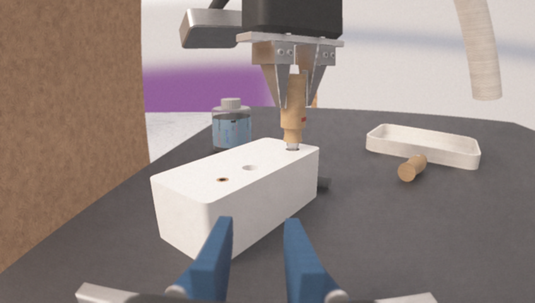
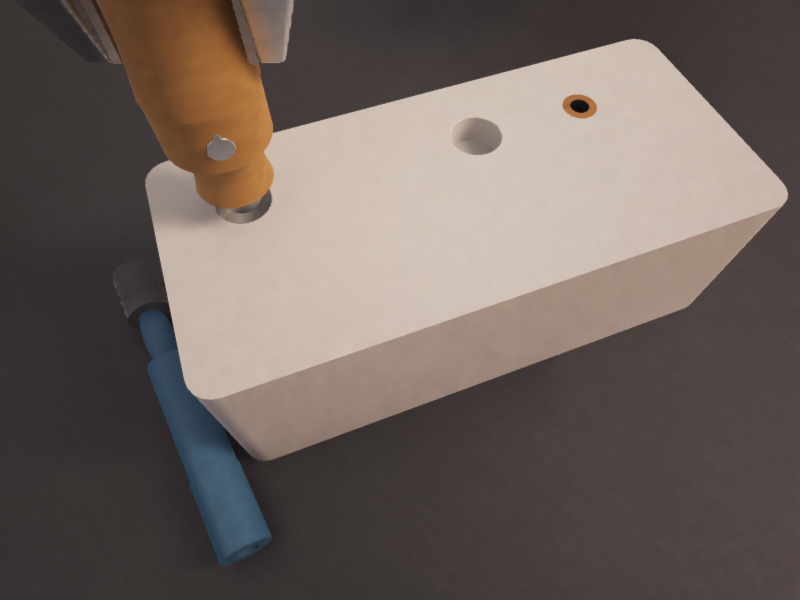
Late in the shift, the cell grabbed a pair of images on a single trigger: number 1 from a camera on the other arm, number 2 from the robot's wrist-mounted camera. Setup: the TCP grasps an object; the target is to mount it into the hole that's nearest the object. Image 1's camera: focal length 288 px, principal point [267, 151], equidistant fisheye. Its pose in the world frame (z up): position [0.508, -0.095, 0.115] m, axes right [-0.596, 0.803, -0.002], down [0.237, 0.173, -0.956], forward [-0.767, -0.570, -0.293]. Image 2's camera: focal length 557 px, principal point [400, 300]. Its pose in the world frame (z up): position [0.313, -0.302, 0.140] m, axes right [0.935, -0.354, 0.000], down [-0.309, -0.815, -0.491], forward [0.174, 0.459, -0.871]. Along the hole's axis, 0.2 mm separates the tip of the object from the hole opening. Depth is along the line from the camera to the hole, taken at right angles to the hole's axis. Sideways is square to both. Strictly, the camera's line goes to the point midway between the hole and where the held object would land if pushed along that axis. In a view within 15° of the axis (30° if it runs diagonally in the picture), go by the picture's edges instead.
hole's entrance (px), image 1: [292, 149]
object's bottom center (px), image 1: [292, 149]
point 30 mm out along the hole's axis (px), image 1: [293, 114]
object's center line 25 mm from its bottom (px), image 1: [293, 119]
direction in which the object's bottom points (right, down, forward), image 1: [0.00, 0.96, 0.29]
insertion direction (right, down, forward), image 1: [0.00, 0.96, 0.29]
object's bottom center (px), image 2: [243, 200]
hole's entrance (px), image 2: [243, 201]
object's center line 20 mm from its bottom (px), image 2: [217, 130]
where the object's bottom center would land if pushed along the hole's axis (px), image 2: [243, 201]
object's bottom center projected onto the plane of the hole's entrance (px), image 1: [292, 149]
